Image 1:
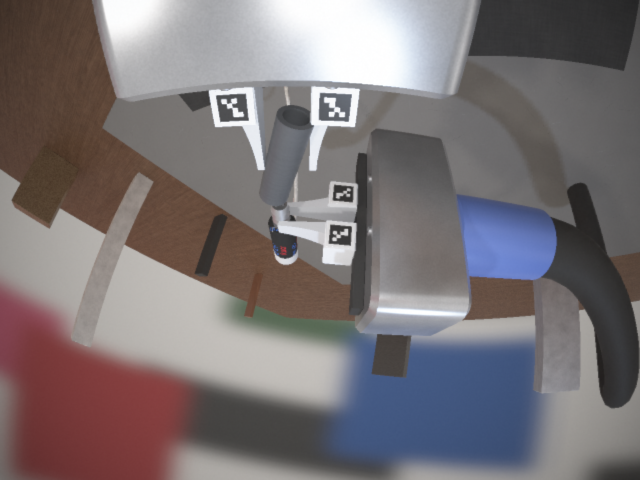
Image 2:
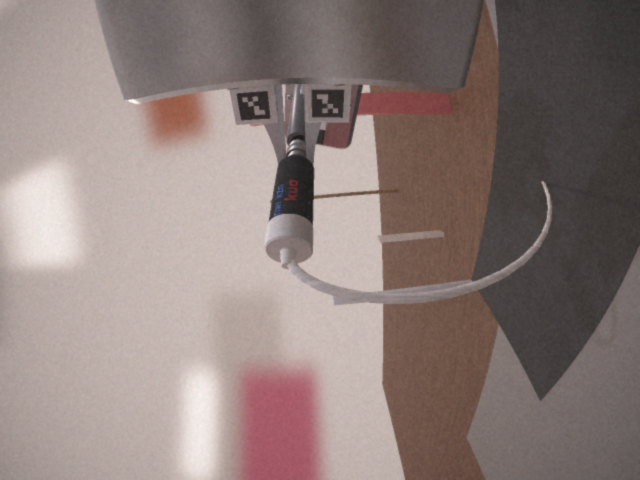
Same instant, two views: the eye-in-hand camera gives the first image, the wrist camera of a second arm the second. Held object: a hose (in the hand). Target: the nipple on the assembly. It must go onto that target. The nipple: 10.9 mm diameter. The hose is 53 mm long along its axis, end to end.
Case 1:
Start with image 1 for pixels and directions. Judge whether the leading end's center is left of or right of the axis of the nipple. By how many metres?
Left, 0.0023 m
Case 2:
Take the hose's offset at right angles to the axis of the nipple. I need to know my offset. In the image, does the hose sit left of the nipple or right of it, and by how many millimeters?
Left of it, 2.3 mm
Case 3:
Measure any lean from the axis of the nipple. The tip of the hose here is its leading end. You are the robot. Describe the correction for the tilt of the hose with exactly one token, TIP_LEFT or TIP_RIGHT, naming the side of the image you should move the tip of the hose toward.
TIP_RIGHT
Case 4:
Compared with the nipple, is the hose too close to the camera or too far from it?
Too far
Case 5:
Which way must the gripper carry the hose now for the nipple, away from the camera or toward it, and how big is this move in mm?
Toward the camera, 1.6 mm.
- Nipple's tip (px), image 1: (279, 204)
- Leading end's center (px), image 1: (273, 193)
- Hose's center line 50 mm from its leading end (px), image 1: (294, 122)
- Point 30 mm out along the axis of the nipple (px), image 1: (274, 168)
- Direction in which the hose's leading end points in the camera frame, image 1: [-0.29, 0.46, 0.84]
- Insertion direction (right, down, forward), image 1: [-0.04, 0.47, 0.88]
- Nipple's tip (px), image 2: (298, 146)
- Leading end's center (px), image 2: (301, 142)
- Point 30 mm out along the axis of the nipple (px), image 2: (301, 118)
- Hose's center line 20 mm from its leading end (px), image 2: (303, 117)
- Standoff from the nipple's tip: 0.0079 m
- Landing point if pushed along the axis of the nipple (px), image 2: (300, 150)
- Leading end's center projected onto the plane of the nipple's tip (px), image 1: (275, 202)
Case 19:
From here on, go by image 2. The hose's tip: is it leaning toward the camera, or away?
away
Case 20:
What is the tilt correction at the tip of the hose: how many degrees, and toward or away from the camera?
14° toward the camera
